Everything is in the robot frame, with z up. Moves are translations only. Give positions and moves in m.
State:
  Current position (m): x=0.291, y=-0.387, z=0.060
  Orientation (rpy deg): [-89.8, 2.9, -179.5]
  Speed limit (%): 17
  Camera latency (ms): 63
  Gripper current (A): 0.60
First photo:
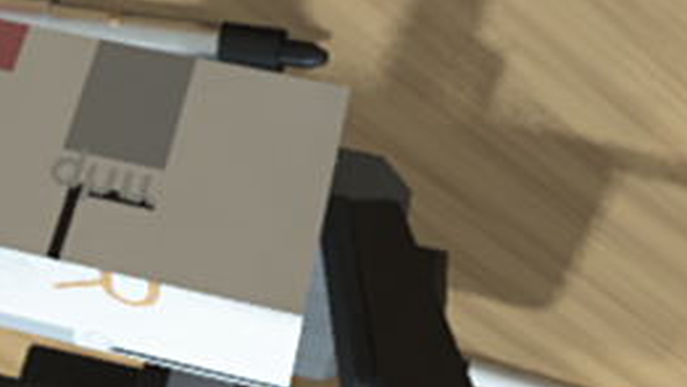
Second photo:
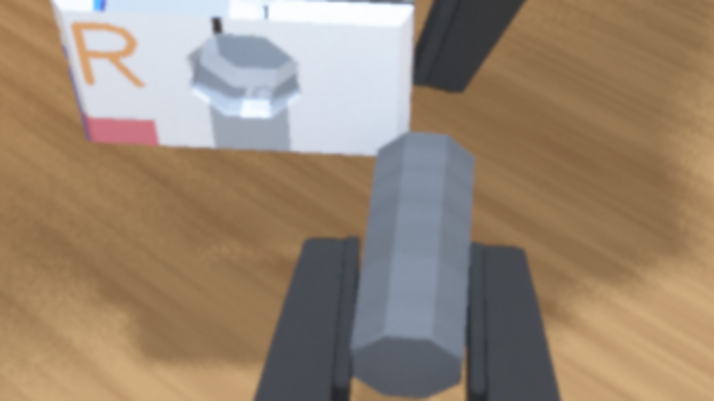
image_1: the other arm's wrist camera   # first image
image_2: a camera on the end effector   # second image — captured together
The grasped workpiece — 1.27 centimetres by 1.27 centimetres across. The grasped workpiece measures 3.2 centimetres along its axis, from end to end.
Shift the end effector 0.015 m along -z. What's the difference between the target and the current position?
x=0.000, y=0.000, z=-0.015
